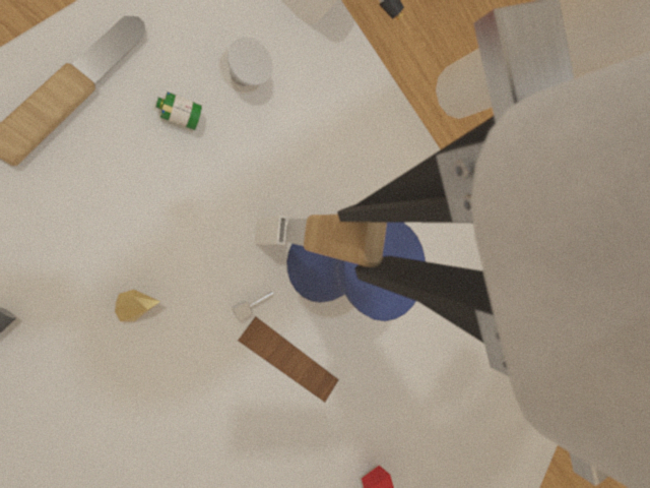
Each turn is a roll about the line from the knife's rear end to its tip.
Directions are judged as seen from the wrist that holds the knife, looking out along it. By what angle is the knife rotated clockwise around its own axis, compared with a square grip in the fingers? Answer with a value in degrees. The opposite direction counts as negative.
26
